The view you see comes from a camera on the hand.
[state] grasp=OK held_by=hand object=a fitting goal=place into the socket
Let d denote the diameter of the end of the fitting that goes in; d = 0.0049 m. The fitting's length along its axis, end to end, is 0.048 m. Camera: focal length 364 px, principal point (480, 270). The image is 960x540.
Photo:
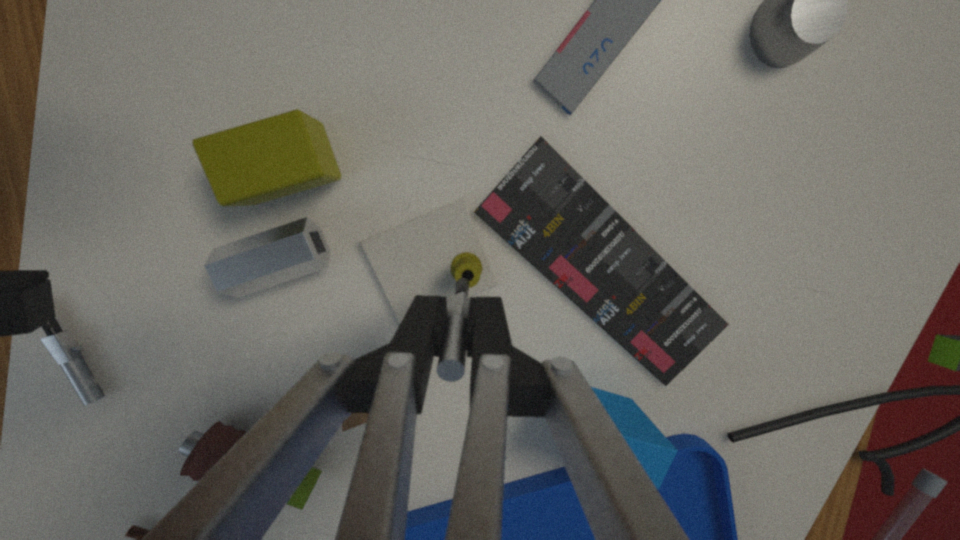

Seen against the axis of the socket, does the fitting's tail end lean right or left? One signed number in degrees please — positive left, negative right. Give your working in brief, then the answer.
Leading end at (463, 283)
30 mm back along its center line: (456, 329)
If it were straight, that would be at (465, 307)
The difference has a component of 9.2 px left
At about 3.4 px/mm, that's 9.2 / 3.4 = 2.7 mm
Its tail end leans asin(2.7 / 30) = 5° that way, so its leading end points right
Answer: 5
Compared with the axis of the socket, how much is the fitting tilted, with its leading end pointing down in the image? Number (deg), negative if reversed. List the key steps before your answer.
Leading end at (463, 283)
30 mm back along its center line: (456, 329)
If it were straight, that would be at (465, 307)
The difference has a component of 23.1 px down in the image
At about 3.24 px/mm, that's 23.1 / 3.24 = 7.1 mm
Its tail end leans asin(7.1 / 30) = 14° that way, so its leading end points up in the image
Answer: -14
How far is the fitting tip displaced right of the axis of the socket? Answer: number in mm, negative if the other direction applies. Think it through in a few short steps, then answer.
Leading end at (463, 283), socket at (467, 275)
Gap along the axis ≈ 12.8 mm
Pushed straight in, it lands at (462, 276)
Its miss has a component of 5.4 px left
Scale that way ≈ 2.46 px/mm
Offset = 5.4 / 2.46 = 2.2 mm
Answer: -2.2
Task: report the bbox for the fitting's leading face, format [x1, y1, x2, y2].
[456, 277, 469, 289]
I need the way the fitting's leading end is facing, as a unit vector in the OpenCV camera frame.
[0.02, -0.42, 0.91]
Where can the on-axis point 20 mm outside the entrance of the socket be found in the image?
(469, 287)
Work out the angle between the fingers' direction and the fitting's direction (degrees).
0
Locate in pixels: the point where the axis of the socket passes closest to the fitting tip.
(468, 282)
